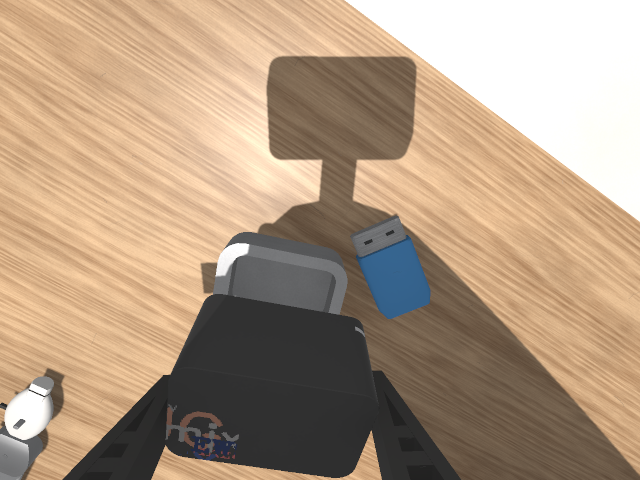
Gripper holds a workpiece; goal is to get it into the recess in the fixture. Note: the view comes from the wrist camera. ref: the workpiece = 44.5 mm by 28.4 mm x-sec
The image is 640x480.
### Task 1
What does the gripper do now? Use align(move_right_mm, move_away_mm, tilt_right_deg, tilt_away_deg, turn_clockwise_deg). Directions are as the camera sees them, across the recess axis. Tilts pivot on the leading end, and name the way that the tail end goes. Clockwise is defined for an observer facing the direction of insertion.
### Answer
align(-1.7, 11.2, 0, -9, 0)
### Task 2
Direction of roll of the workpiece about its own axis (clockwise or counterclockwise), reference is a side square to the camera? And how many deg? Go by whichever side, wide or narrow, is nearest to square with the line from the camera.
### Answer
clockwise, 4 deg
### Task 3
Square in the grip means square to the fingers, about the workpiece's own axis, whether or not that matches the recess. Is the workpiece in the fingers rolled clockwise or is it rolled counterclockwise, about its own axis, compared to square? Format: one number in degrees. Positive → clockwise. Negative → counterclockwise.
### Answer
13
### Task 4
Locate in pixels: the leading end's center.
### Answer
(278, 345)
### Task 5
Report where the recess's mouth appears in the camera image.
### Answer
(280, 294)
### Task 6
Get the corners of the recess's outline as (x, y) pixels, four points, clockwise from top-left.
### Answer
(234, 253), (338, 273), (323, 332), (224, 314)
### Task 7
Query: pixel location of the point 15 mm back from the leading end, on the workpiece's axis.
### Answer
(273, 387)
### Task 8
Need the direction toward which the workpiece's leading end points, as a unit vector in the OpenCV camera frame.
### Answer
[0.01, -0.43, 0.90]
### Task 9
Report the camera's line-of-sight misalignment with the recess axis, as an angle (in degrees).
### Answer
25 deg
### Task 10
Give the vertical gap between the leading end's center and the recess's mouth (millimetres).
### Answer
58 mm
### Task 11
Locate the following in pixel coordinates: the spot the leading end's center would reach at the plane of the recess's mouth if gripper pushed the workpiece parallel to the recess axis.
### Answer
(287, 271)
